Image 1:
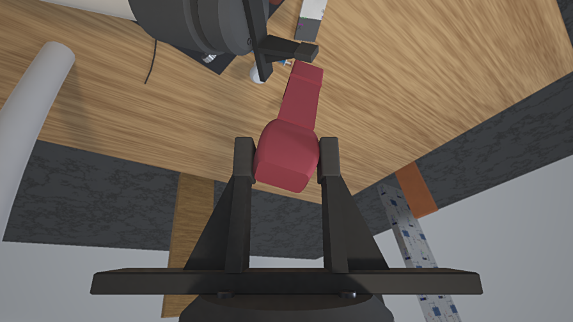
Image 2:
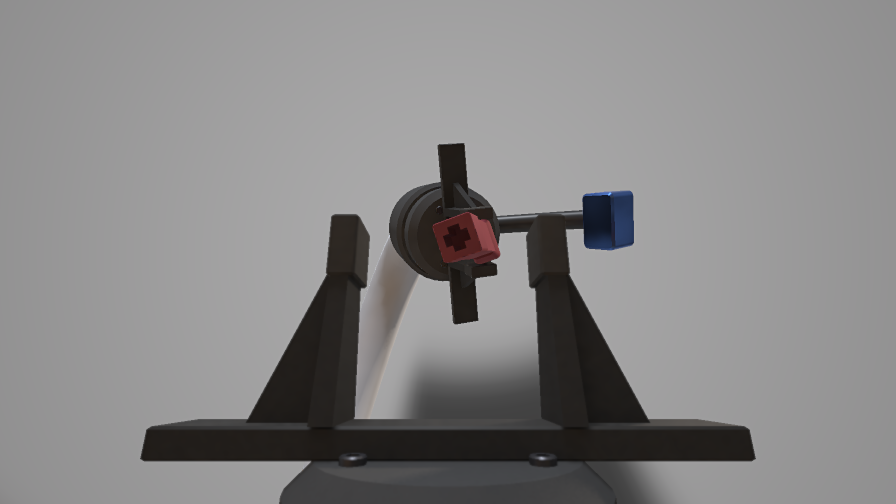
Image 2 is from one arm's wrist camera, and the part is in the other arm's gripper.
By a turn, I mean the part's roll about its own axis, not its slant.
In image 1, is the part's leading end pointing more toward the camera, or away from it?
away
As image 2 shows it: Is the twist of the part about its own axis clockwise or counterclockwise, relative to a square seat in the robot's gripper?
counterclockwise
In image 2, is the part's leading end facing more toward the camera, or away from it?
toward
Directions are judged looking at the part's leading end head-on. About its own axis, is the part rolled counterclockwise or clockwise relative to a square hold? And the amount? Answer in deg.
counterclockwise, 16°
